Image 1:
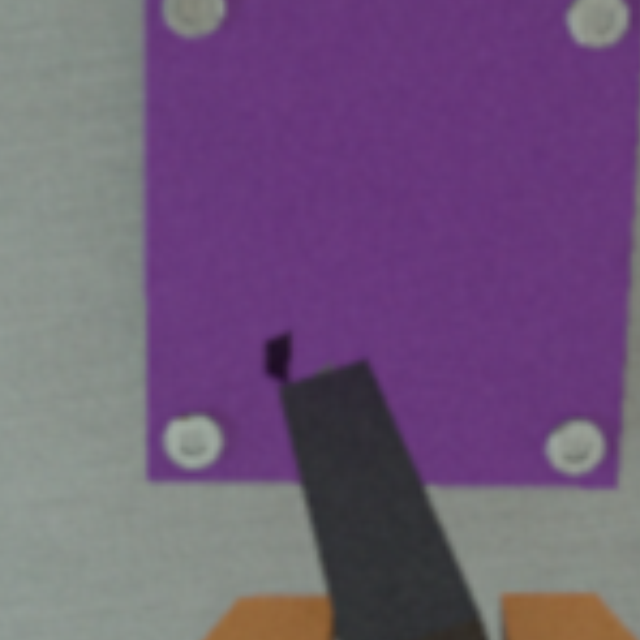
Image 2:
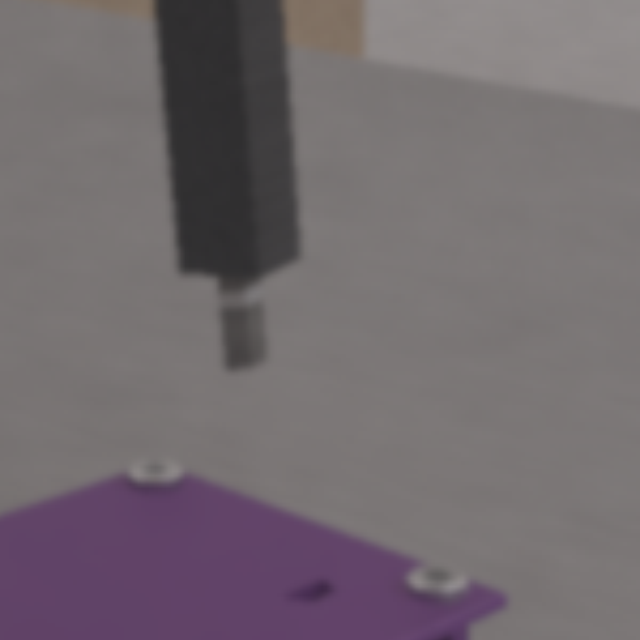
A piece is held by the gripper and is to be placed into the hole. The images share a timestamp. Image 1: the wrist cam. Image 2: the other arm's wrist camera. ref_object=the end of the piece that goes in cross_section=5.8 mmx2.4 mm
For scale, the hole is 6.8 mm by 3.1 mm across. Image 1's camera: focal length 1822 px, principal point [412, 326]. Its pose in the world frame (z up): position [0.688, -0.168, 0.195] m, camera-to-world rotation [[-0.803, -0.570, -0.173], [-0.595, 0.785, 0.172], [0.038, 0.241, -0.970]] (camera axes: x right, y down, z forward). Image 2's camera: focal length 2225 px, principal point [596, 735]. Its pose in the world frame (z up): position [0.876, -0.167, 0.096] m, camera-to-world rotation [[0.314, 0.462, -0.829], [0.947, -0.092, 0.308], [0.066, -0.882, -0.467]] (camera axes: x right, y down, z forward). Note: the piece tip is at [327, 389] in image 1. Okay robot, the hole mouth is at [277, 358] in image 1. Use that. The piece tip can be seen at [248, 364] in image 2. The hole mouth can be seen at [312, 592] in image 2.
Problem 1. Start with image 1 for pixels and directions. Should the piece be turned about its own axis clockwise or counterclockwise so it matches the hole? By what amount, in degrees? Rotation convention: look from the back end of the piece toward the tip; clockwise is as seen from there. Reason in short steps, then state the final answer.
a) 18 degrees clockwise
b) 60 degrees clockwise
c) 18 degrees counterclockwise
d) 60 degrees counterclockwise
Across its tip, its midline runs from [315, 393] to [339, 385]
Matched to the hole, that would run from [314, 389] to [339, 389]
So it's rolled about 18° counterclockwise
Final answer: a
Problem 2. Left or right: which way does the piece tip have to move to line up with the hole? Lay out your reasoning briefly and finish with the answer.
Tip at [327, 389], hole at [277, 358]
Gap along the axis ≈ 24.7 mm
Pushed straight in, it lands at [328, 329]
Its miss has a component of 52.0 px right
Scale that way ≈ 8.92 px/mm
Offset = 52.0 / 8.92 = 5.8 mm
Final answer: Left
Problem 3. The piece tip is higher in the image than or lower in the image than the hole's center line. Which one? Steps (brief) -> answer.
Tip at [327, 389], hole at [277, 358]
Gap along the axis ≈ 24.7 mm
Pushed straight in, it lands at [328, 329]
Its miss has a component of 29.3 px up in the image
Scale that way ≈ 8.62 px/mm
Offset = 29.3 / 8.62 = 3.4 mm
Final answer: Higher
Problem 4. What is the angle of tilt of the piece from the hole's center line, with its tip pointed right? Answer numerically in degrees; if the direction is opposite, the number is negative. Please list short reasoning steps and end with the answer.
Tip at [327, 389]
50 mm back along its center line: [391, 578]
If it were straight, that would be at [322, 579]
The difference has a component of 68.8 px right
At about 13.81 px/mm, that's 68.8 / 13.81 = 5.0 mm
Its back end leans asin(5.0 / 50) = 6° that way, so its tip points left
Final answer: -6
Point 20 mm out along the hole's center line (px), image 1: [270, 409]
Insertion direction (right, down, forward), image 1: [-0.04, -0.24, 0.97]
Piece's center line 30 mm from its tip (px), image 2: [224, 59]
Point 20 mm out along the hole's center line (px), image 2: [314, 414]
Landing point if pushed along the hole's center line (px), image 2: [250, 586]
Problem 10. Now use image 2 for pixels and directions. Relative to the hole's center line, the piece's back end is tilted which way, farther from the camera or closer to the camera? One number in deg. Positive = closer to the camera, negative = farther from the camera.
-4
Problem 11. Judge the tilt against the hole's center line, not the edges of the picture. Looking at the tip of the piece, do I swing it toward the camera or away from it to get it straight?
Away
